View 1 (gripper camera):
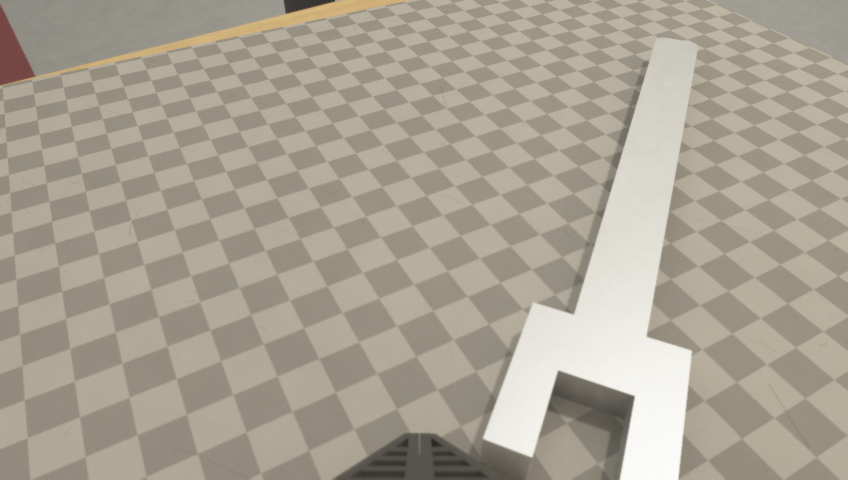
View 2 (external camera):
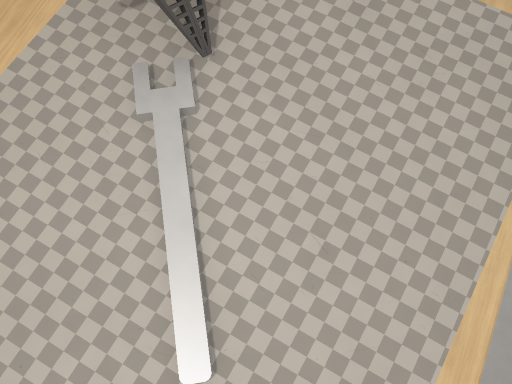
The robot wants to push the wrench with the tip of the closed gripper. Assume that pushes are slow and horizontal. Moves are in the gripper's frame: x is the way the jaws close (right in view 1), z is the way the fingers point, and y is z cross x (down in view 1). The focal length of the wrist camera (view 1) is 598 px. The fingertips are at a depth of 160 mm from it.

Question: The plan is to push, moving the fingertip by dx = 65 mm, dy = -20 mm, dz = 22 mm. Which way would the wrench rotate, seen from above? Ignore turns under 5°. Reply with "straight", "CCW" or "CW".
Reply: CCW
